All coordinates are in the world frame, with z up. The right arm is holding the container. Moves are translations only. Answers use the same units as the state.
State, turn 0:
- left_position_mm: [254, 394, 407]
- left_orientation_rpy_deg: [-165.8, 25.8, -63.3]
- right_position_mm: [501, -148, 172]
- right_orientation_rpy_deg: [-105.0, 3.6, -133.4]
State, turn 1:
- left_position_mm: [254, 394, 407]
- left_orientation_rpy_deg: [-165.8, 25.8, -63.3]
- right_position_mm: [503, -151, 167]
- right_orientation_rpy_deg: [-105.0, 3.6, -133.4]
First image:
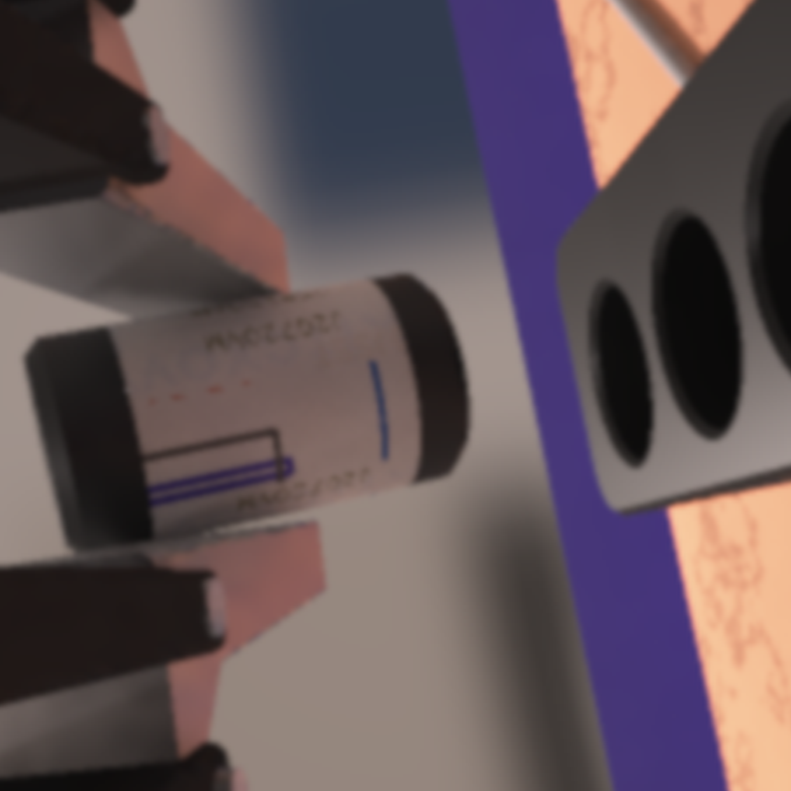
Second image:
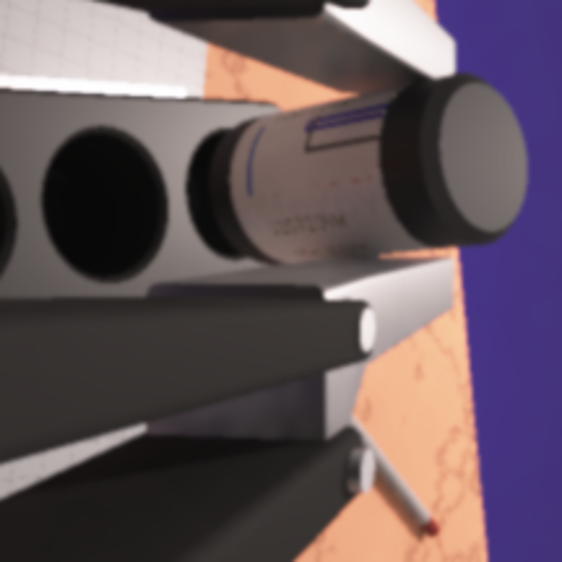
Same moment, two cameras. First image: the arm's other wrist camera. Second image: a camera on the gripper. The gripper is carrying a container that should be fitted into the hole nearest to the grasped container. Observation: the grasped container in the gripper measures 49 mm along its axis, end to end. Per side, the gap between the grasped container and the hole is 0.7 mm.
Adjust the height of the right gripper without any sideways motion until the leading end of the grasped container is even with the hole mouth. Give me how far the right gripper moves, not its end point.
[0, 0, -34]
